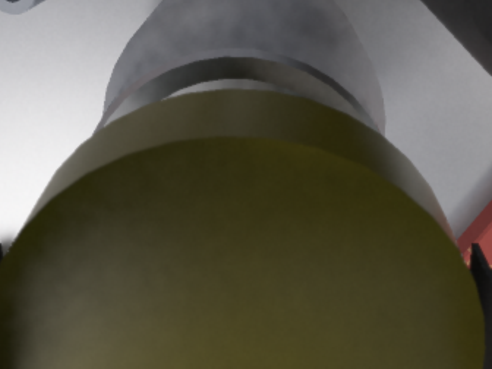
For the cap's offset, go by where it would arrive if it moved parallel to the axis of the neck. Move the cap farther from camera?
Yes

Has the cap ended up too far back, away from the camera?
No

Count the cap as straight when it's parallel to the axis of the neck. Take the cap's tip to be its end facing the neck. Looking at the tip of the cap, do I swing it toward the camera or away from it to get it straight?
Away

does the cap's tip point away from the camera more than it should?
no

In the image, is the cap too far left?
No

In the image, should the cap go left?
Yes

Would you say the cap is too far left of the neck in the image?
No
